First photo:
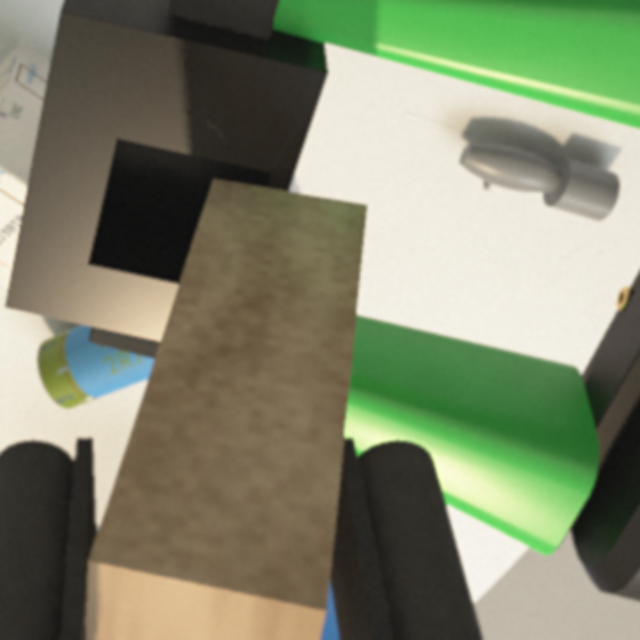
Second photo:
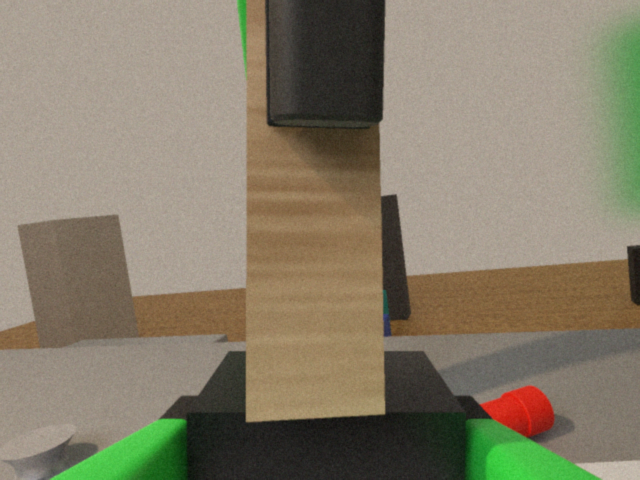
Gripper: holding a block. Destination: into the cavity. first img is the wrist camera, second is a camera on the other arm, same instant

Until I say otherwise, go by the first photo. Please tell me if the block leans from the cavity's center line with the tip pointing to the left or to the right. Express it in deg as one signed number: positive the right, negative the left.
8

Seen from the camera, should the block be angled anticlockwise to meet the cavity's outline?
No

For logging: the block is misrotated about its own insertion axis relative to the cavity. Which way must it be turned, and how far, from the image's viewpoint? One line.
clockwise 8 degrees

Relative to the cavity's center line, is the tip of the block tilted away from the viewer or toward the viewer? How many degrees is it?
away, 1 deg

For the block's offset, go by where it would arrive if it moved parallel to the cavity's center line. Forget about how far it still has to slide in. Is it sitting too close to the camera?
No

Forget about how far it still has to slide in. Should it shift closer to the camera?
Yes

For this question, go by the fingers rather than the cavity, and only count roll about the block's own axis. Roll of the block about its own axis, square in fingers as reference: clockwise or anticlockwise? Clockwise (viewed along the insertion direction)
clockwise

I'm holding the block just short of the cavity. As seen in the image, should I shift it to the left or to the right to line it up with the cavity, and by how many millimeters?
To the left, 17 mm

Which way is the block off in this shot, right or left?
It's off to the right.

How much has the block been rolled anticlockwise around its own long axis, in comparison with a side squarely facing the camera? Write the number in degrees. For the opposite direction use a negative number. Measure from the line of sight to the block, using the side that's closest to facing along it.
3
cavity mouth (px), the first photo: [176, 220]
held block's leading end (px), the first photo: [280, 255]
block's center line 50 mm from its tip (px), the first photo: [235, 471]
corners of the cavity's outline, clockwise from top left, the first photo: [116, 137], [271, 172], [232, 296], [87, 264]
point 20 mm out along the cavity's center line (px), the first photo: [169, 293]
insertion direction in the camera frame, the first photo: [0.07, -0.54, 0.84]
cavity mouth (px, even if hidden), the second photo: [313, 382]
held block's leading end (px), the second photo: [309, 399]
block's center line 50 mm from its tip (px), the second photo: [307, 150]
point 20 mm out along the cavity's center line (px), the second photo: [313, 298]
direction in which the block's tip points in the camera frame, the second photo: [0.01, 1.00, -0.07]
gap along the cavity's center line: 3 mm
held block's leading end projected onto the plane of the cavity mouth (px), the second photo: [309, 414]
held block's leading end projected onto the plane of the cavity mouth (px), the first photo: [280, 244]
